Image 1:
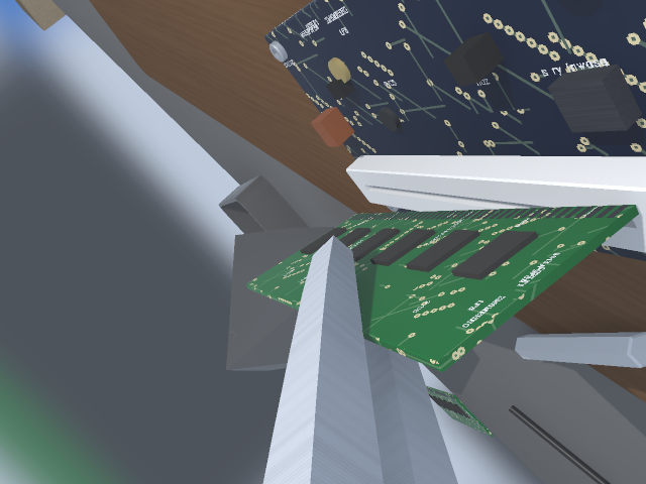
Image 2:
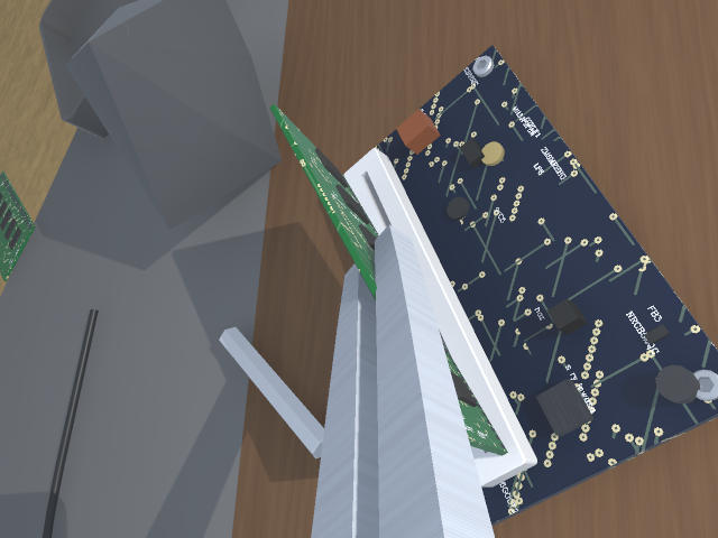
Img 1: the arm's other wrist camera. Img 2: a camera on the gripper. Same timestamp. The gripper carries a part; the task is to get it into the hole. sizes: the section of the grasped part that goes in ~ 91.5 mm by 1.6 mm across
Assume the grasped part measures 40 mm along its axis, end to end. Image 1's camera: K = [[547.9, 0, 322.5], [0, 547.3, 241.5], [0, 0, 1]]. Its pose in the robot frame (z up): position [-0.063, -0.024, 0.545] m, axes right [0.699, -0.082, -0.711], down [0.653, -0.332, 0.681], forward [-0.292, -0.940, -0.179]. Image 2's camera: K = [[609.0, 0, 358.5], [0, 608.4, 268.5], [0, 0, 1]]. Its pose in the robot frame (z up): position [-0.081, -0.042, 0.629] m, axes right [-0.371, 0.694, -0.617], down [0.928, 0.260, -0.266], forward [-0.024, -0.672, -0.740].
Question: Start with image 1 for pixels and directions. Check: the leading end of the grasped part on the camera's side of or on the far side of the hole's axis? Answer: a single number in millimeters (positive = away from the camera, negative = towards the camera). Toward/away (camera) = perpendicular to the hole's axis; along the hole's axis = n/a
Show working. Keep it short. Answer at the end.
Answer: Image 1: leading end at (450, 213), hole at (454, 199)
Image 2: leading end at (412, 296), hole at (417, 291)
Let g be the gap along the axis, d the offset away from image 1's camera, and s the offset to the right in image 1
s ≈ 1.5 mm
In image 1 it looks 2.9 mm out along the axis: 0.92 g + 0.39 d = 2.9
In image 2 it looks 0.6 mm out along the axis: 0.59 g + 0.8 d + 0.11 s = 0.6
Solving: g = 4.3 mm, d = -2.6 mm
So: -2.6
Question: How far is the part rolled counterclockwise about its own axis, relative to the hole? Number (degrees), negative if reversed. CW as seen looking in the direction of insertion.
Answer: +5
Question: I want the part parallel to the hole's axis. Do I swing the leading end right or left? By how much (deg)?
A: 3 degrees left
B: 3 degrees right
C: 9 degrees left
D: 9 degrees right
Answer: C
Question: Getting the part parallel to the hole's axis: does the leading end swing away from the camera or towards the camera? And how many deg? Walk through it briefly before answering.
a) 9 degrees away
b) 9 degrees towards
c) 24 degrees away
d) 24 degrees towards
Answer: If it were straight, the part would be seen about 68° from end-on
It's seen about 59° from end-on
Its back end leans 68 - 59 = 9° towards the camera, so its leading end points away from the camera
So: b
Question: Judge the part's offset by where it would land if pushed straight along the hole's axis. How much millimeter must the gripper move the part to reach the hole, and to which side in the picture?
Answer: 1.5 mm to the left
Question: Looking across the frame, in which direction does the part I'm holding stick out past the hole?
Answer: To the right.
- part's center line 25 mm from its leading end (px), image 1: (363, 272)
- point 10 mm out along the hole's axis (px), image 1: (425, 228)
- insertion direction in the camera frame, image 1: [0.71, -0.68, 0.18]
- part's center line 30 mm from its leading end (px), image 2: (366, 257)
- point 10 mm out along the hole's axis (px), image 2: (396, 282)
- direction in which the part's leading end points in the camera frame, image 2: [0.42, 0.33, 0.85]
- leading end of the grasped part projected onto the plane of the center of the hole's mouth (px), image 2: (421, 300)
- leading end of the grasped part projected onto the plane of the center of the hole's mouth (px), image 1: (462, 200)
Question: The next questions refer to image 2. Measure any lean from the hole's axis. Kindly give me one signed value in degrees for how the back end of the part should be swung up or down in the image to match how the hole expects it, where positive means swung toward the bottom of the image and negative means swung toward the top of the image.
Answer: +8°
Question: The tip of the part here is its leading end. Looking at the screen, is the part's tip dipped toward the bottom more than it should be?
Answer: Yes
